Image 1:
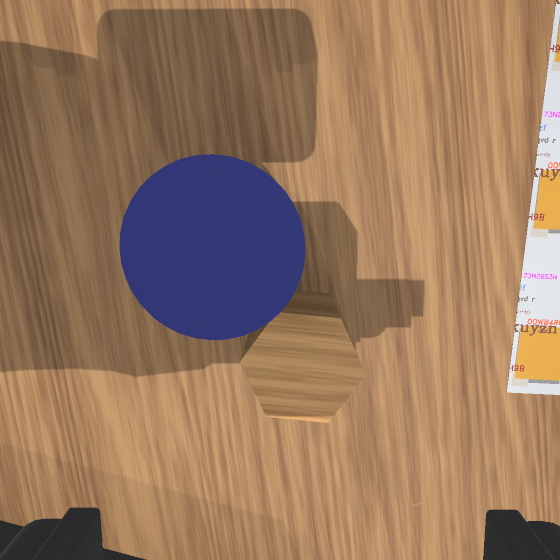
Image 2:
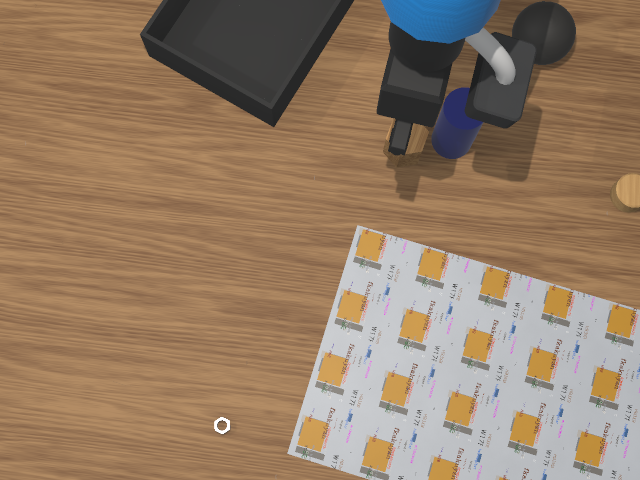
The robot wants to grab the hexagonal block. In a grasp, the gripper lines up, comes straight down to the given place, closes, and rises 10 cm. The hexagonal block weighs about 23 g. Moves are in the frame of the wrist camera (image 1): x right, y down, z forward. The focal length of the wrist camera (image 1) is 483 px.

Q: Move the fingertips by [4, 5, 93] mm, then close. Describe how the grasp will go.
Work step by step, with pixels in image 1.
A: Open fingertips: [209, 419] and [384, 419]
Their height above the table: 16 mm
Way in: clear.
Between the pads: nothing. They close 4 mm to the side of it.
Answer: The fingers miss it, and close on air.

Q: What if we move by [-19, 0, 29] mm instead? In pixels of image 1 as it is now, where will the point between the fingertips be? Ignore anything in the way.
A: [206, 478]

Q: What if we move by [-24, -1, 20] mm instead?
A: [174, 491]
